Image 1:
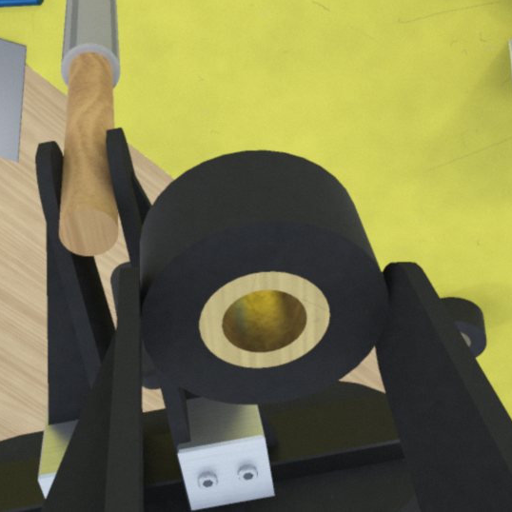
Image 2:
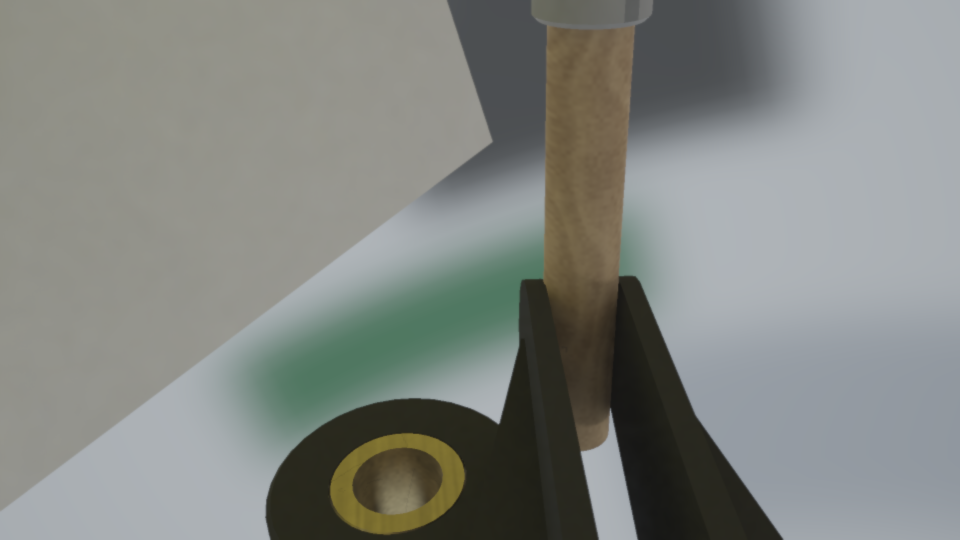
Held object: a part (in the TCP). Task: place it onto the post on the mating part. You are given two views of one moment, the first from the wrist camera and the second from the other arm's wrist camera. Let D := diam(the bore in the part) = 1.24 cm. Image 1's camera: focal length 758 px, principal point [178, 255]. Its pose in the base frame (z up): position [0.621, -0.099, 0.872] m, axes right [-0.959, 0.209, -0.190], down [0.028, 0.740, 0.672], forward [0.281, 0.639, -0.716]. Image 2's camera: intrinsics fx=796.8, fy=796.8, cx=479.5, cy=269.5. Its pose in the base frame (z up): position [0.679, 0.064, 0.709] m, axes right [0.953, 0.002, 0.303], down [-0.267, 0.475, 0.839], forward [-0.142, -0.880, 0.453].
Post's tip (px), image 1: [88, 233]
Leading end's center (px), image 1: [249, 242]
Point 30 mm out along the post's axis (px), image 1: [87, 373]
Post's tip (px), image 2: [575, 429]
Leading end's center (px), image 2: [397, 479]
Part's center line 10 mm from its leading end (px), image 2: [405, 530]
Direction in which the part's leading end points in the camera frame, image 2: [-0.06, -0.86, -0.51]
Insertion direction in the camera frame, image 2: [-0.03, -0.88, -0.47]
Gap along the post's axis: 1 mm
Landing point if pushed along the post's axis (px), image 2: [396, 471]
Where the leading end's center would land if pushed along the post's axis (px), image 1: [247, 237]
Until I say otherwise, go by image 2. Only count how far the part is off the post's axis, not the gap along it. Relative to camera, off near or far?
Near
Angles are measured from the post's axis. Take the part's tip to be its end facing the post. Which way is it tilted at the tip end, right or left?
left
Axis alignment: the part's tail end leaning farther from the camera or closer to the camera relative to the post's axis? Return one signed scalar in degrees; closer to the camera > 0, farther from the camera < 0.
-2
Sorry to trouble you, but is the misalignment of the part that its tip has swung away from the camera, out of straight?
No
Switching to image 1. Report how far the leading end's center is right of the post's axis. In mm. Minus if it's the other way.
26
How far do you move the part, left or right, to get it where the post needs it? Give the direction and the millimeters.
26 mm left
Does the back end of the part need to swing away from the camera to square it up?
Yes
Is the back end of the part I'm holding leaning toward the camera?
Yes.
